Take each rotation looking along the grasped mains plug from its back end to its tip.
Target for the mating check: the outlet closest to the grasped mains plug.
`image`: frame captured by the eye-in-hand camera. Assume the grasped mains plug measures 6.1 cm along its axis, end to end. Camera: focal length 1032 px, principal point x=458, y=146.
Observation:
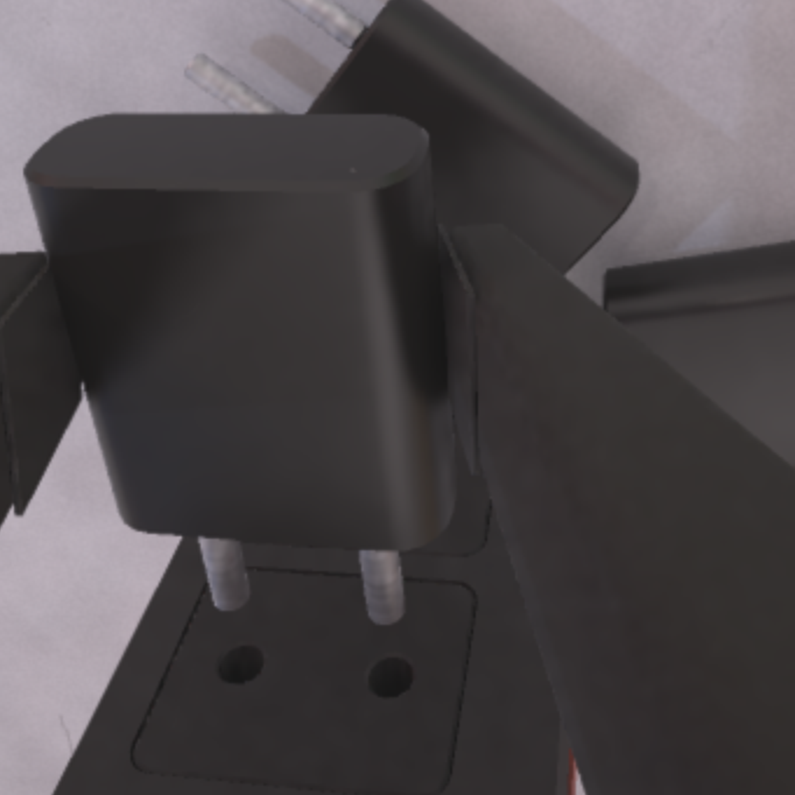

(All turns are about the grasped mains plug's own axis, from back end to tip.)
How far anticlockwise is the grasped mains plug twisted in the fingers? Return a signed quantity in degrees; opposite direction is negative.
-16
